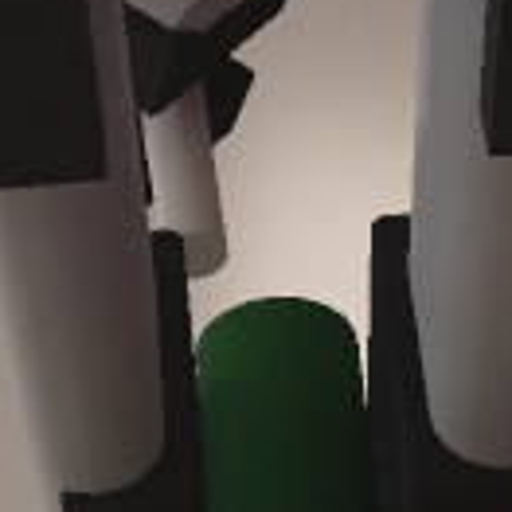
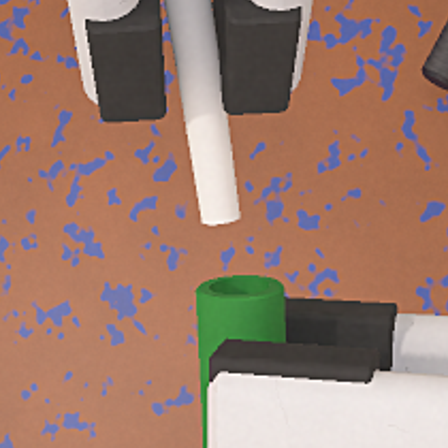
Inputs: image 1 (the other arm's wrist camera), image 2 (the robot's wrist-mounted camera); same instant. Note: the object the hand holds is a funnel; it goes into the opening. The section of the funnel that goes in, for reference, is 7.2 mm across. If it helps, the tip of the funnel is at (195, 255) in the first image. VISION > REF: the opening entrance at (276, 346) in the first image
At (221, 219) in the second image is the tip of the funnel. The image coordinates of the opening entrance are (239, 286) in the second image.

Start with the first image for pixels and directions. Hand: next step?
Swing the funnel's rear end 3° to the right and 4° nearer to the camera, pivoting on its tip. Move the funnel 6 mm to the right. Then guide it straight in.
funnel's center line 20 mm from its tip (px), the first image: (174, 119)
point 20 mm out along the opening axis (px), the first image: (259, 182)
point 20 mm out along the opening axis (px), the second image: (233, 159)
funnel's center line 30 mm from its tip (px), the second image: (190, 17)
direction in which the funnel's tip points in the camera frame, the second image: [0.17, 0.96, 0.24]
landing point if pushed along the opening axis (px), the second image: (224, 297)
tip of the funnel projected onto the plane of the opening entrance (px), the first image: (203, 357)
